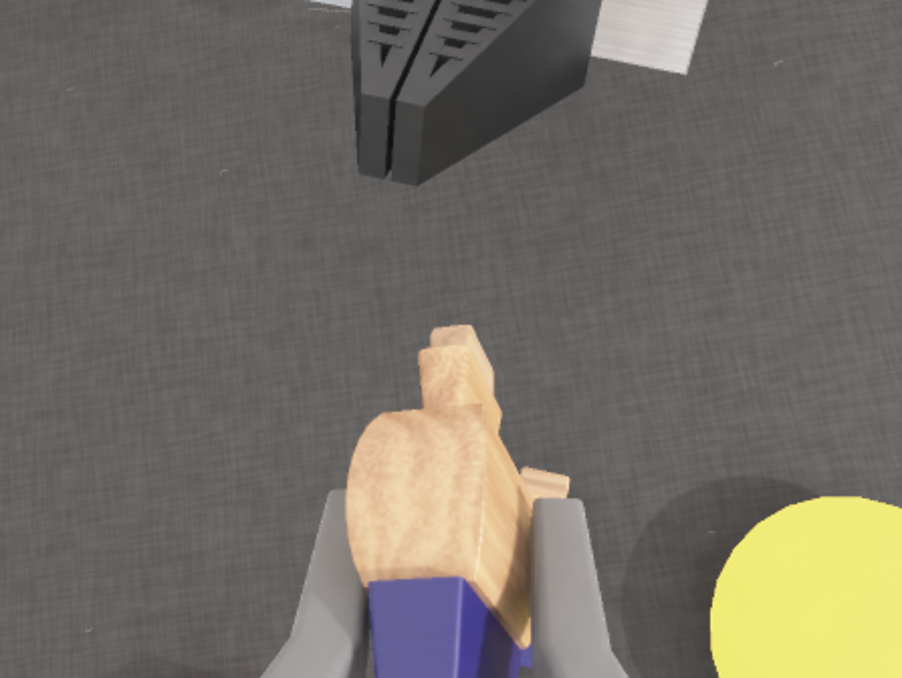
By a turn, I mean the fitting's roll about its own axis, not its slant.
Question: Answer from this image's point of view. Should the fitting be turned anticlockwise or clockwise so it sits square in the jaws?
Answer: clockwise
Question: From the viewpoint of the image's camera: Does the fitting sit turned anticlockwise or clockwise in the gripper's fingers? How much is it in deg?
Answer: anticlockwise, 17°
